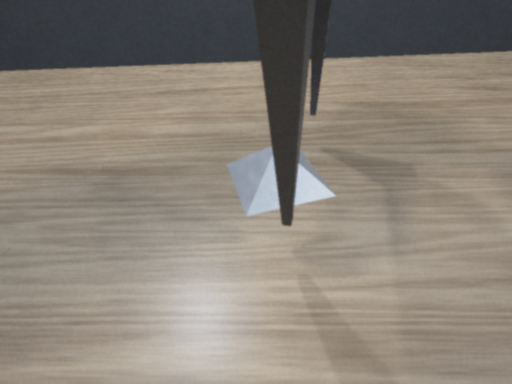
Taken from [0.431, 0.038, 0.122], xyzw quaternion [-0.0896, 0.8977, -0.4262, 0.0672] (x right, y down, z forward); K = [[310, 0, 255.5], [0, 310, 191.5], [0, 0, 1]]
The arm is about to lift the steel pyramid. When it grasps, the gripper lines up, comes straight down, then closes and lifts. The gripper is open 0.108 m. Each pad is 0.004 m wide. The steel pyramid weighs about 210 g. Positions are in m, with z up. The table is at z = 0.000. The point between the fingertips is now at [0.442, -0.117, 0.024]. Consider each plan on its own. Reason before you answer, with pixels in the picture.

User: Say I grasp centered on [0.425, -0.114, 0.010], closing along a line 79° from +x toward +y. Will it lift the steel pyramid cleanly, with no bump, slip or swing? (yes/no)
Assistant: Open fingertips: [303, 245] and [348, 138]
Their height above the table: 0.010 m
Way in: clear.
Between the pads: nothing. They close 0.006 m short of it.
Answer: no

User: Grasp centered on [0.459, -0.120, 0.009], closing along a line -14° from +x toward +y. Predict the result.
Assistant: Open fingertips: [204, 152] and [362, 191]
Their height above the table: 0.009 m
Way in: clear.
The fingers overlap it by 0.013 m from their tips.
They meet a corner or a slope.
That's too steep for friction to hold.
Answer: It slips out of the fingers as they lift.

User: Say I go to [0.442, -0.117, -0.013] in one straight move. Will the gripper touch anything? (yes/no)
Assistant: Path of the gripper's tip: [303, 155] to [300, 203]
Height above the table: 0.024 m to -0.013 m
After 0.024 m, a finger hits the table at [308, 143].
Answer: yes
